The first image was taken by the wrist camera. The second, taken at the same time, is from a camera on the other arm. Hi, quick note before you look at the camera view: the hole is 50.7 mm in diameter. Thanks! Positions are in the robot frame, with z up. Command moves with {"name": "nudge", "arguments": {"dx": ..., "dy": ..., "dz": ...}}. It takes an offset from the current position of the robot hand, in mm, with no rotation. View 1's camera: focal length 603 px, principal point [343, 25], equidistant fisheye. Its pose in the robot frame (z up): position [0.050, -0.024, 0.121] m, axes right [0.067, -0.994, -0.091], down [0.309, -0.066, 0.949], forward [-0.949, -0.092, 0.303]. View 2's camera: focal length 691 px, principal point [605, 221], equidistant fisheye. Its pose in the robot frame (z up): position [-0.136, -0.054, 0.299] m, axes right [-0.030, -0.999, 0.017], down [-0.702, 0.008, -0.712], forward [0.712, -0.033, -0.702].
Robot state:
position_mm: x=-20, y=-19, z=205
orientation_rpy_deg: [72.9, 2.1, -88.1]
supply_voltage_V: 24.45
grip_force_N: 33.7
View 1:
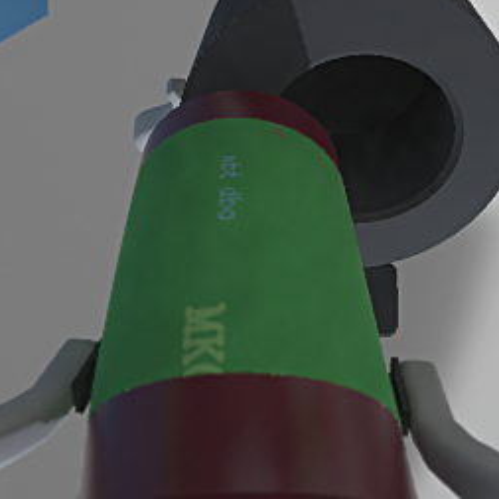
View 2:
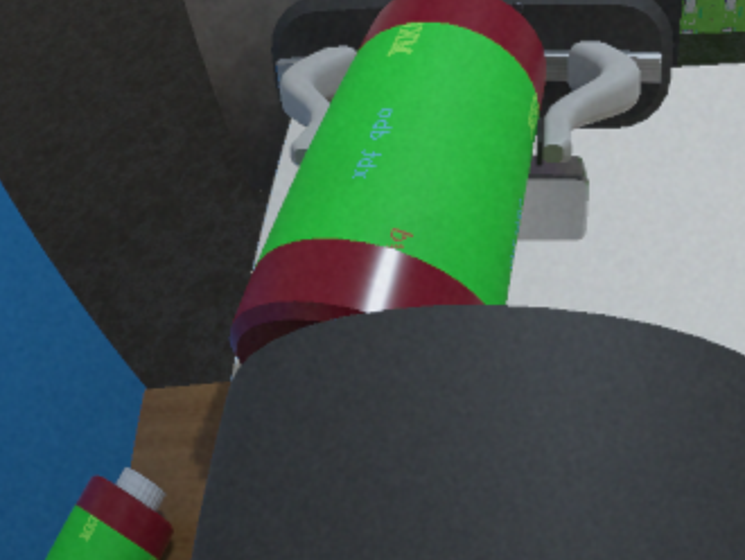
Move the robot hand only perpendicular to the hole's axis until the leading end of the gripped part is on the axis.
{"name": "nudge", "arguments": {"dx": 0, "dy": -31, "dz": -2}}
